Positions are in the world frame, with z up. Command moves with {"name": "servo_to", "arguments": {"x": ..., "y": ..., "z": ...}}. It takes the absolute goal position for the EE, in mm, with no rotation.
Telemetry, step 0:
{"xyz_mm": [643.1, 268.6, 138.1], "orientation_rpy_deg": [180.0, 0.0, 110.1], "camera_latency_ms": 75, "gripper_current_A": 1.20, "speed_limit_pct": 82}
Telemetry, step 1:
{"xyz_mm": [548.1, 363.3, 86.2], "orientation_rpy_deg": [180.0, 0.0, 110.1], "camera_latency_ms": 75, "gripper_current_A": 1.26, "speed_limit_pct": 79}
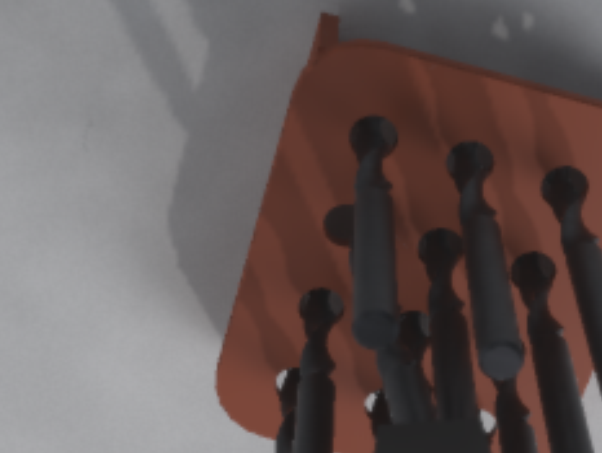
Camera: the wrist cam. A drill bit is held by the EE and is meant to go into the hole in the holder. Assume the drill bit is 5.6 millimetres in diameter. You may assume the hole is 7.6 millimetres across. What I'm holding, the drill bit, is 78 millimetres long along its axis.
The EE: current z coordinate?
86.2 mm
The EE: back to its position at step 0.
{"name": "servo_to", "arguments": {"x": 643.1, "y": 268.6, "z": 138.1}}
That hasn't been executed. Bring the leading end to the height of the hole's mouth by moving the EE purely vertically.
{"name": "servo_to", "arguments": {"x": 548.1, "y": 363.3, "z": 81.3}}
